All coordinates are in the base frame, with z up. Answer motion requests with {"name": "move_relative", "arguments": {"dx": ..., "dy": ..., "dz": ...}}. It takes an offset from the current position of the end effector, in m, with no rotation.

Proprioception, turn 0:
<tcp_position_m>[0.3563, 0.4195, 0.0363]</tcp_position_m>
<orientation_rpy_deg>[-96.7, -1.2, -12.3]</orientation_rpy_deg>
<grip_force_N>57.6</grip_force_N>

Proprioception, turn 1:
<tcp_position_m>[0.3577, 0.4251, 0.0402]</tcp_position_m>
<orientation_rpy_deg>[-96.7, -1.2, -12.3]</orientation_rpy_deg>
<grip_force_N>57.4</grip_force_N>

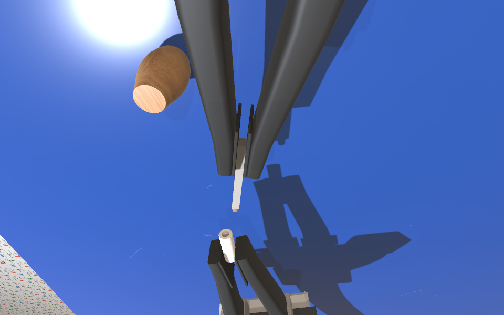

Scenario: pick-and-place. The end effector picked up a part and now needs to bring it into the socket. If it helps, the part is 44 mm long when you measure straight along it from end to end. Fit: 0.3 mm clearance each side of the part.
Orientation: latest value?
[-96.7, -1.2, -12.3]
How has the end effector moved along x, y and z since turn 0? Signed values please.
[0.0014, 0.0056, 0.0039]
